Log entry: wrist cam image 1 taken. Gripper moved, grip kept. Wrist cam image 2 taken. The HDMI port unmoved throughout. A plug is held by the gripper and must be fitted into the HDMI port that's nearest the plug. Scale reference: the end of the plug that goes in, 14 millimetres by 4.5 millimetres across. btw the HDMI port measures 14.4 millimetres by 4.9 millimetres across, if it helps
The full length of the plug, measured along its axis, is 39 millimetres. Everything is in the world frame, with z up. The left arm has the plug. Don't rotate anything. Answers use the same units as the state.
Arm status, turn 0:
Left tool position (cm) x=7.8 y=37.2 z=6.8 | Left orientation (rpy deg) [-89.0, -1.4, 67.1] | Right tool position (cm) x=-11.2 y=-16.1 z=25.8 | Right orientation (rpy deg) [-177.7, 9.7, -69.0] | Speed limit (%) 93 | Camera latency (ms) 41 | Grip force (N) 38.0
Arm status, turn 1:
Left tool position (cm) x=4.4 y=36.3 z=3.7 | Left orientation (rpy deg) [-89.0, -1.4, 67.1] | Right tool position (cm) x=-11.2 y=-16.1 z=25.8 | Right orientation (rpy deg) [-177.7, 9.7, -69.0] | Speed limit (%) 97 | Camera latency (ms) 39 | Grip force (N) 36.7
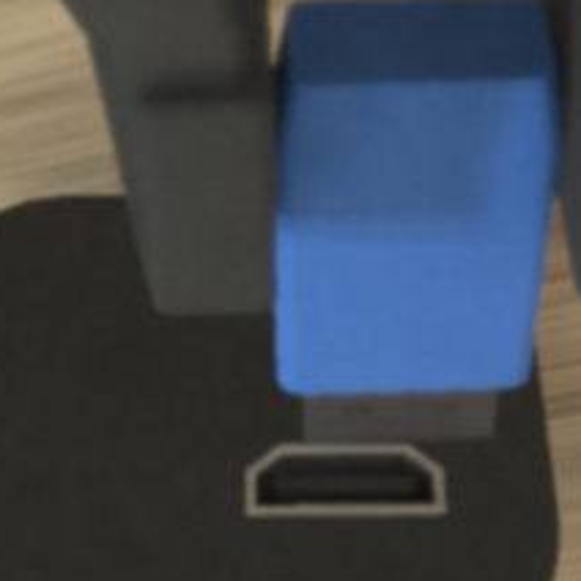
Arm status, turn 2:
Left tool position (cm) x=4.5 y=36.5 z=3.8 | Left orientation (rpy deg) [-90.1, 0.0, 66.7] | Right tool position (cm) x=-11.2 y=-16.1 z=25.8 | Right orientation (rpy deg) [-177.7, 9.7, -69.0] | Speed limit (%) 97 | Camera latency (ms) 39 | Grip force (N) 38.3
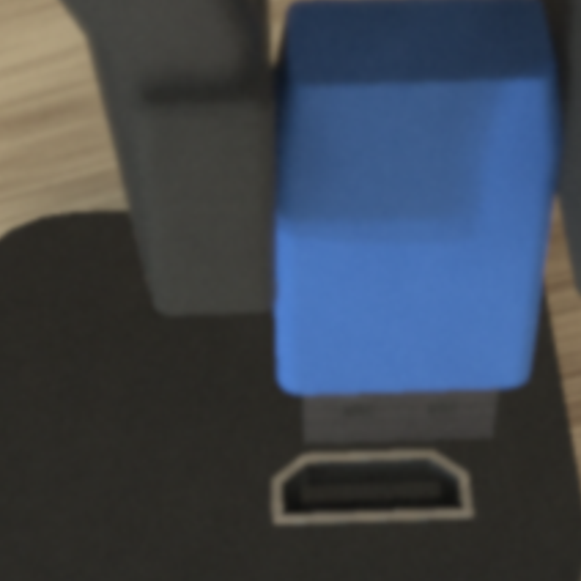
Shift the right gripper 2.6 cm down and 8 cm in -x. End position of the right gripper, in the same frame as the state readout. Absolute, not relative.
x=-19.2 y=-16.1 z=23.2

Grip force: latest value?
38.3 N
